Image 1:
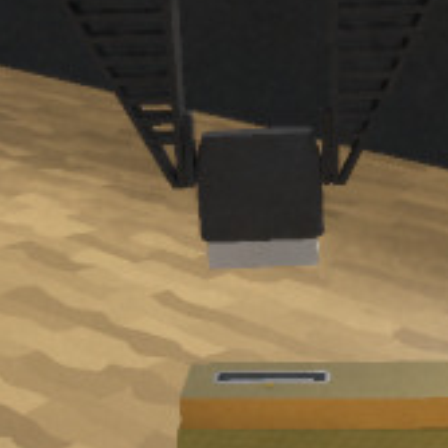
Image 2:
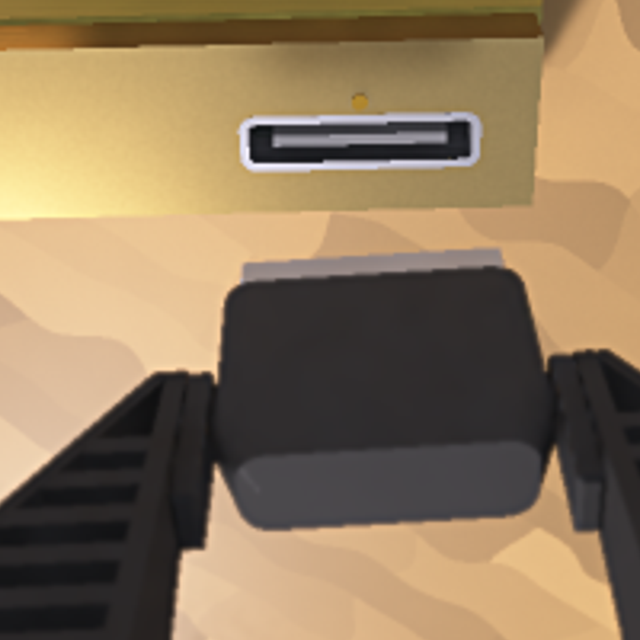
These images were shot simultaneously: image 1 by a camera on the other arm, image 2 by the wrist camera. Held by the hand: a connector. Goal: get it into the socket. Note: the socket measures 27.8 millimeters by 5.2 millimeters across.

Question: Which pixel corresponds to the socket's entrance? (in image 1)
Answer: (271, 377)

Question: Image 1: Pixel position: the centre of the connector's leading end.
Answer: (264, 265)

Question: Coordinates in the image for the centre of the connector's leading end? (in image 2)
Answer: (371, 271)

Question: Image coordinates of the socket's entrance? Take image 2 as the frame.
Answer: (360, 142)

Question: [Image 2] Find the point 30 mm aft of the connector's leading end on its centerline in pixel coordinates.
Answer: (386, 465)

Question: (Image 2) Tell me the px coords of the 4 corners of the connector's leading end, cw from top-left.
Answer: (241, 261), (501, 245), (500, 281), (245, 297)

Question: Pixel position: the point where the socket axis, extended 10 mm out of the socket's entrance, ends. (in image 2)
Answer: (361, 179)

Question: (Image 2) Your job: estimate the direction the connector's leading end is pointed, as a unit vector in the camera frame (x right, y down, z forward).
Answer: [-0.03, -0.61, 0.80]

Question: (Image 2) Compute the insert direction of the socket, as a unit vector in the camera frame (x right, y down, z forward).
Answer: [-0.01, -0.57, 0.82]

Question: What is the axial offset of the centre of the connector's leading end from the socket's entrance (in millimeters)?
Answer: 29.9 mm

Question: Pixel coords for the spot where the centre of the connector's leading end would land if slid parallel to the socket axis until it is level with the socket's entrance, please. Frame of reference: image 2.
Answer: (366, 146)

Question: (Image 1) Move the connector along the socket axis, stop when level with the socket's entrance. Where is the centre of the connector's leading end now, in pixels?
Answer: (269, 376)

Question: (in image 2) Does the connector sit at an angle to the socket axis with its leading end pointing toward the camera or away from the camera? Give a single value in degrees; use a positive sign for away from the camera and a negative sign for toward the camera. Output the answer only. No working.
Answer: -2

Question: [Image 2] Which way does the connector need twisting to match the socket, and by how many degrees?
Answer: Clockwise, 2°

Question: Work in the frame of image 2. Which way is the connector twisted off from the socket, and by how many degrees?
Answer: Counterclockwise, 2°

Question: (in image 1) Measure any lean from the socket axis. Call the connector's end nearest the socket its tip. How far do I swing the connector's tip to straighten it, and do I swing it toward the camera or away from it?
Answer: 2°, away from the camera

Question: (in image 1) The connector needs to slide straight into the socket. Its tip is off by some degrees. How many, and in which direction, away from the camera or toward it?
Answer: 2 degrees, toward the camera.
